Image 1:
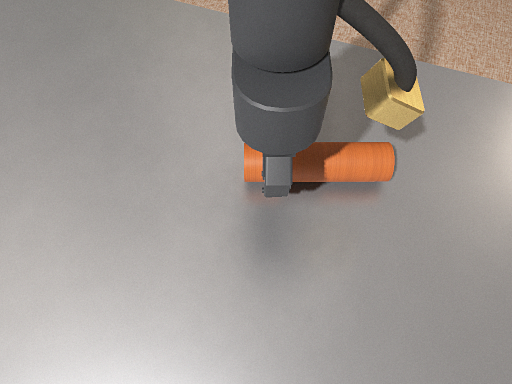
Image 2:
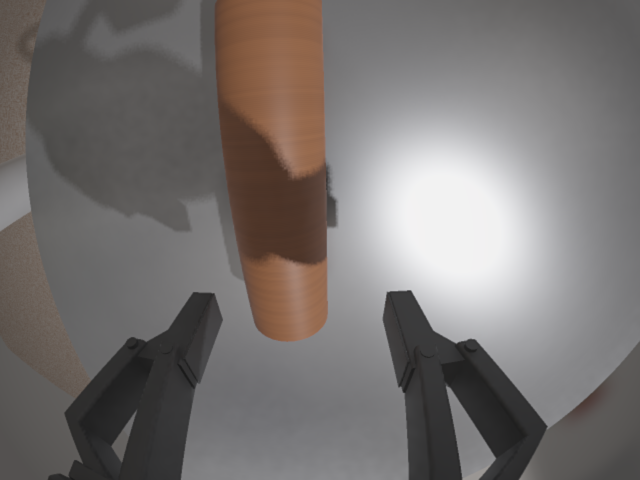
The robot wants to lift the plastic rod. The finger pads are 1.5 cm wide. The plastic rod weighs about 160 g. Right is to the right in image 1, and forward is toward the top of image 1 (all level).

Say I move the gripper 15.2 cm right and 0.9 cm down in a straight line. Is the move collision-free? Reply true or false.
true
